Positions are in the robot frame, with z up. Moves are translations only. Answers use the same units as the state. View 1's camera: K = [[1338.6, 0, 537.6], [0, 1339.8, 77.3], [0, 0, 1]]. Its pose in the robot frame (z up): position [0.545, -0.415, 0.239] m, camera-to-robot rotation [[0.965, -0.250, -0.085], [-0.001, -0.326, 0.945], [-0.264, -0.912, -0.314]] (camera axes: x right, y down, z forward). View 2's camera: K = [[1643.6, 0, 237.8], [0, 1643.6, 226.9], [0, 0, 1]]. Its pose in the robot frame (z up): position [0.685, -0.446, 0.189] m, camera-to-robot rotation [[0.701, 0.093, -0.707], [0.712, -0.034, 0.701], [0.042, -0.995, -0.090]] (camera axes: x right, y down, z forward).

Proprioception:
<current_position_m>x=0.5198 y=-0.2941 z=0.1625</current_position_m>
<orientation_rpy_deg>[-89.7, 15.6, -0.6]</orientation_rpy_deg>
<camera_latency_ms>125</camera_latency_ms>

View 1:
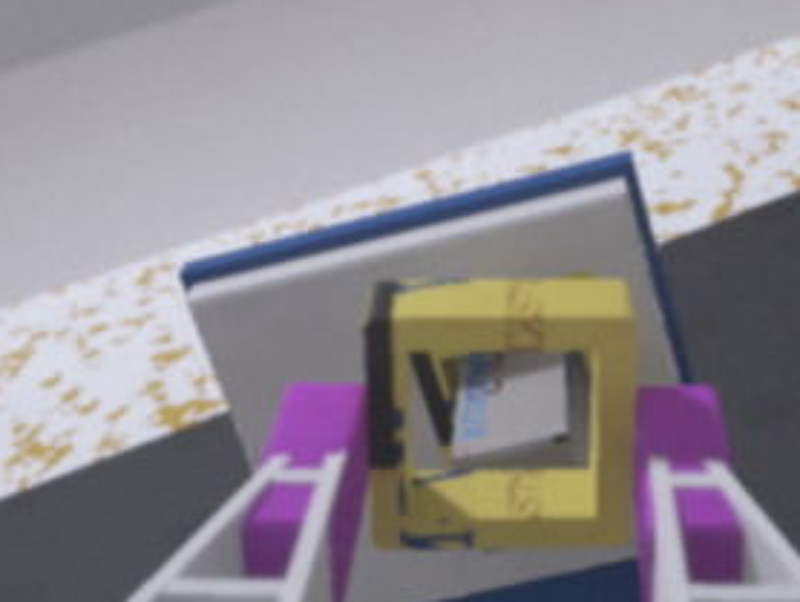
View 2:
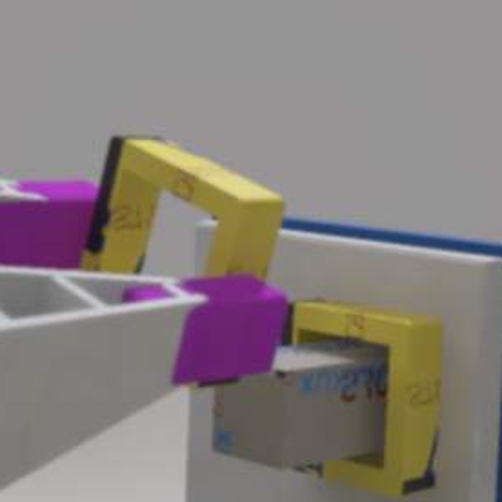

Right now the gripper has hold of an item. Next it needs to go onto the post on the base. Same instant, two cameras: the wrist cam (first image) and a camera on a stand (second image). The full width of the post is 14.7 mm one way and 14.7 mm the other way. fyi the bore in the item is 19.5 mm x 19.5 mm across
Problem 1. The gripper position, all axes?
x=0.5198 y=-0.2941 z=0.1625
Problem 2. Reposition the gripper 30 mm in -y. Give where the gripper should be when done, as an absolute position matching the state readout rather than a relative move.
x=0.5198 y=-0.3241 z=0.1625
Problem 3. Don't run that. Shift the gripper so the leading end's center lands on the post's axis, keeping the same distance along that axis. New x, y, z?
x=0.5155 y=-0.2941 z=0.1382
